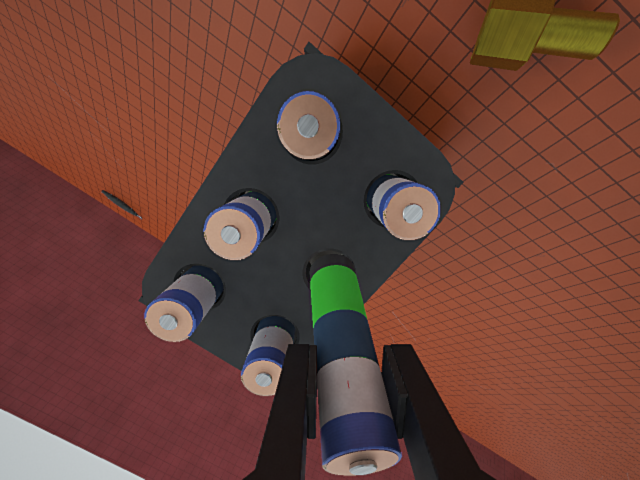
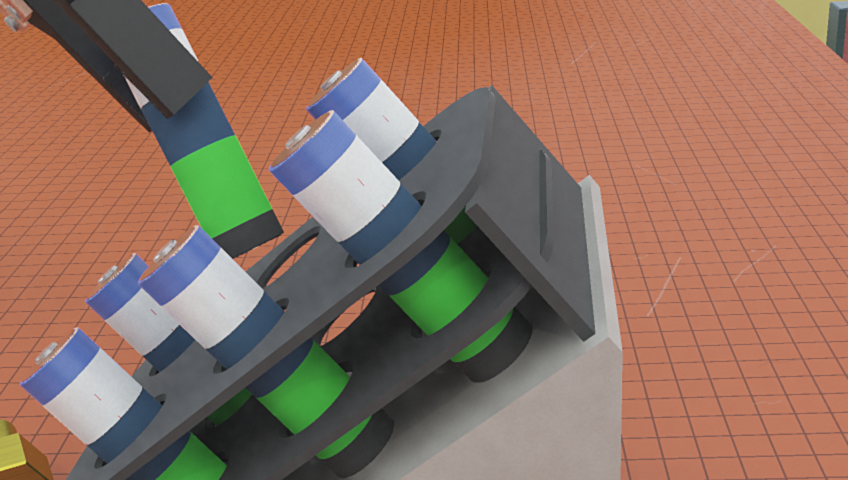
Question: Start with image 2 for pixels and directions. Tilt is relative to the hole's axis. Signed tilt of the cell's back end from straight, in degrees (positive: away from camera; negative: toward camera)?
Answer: +9°

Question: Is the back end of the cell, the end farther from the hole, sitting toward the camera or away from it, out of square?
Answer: Away from it

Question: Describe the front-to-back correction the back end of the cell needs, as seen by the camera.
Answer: Leaning toward the camera

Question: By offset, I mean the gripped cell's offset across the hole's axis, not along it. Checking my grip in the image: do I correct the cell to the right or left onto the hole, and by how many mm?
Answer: Right, 4.8 mm

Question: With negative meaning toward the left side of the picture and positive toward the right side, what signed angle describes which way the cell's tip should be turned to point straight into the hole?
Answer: +18°

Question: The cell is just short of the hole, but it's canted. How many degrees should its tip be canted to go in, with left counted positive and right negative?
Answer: -18°

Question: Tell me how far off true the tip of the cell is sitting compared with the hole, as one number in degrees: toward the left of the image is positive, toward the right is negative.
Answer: 18°
